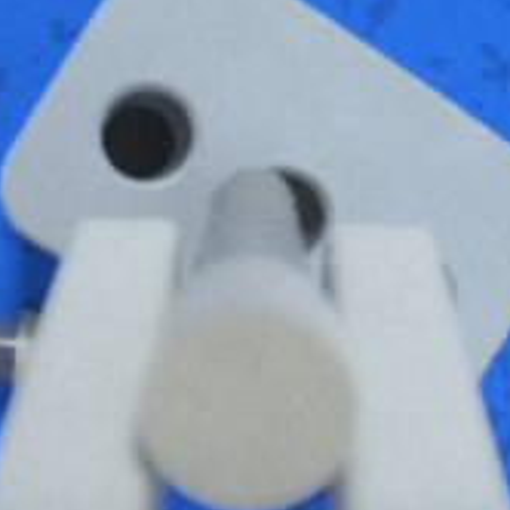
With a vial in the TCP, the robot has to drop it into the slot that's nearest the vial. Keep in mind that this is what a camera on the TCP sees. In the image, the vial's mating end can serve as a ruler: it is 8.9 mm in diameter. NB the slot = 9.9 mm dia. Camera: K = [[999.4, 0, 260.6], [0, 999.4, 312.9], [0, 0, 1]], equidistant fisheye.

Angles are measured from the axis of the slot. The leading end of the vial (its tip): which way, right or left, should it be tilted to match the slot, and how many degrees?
Left, 9°
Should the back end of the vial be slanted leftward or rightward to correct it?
It should be slanted rightward.
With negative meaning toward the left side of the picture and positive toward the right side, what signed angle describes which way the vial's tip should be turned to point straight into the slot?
-9°
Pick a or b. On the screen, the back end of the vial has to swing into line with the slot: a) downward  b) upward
b
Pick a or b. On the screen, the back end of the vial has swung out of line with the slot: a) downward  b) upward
a
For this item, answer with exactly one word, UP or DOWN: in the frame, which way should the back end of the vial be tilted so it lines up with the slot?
UP
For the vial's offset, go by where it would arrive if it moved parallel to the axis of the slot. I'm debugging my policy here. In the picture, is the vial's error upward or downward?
Upward
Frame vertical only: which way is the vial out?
Toward the top
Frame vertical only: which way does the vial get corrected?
Toward the bottom
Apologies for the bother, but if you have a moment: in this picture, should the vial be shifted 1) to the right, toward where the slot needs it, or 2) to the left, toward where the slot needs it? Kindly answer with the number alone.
1
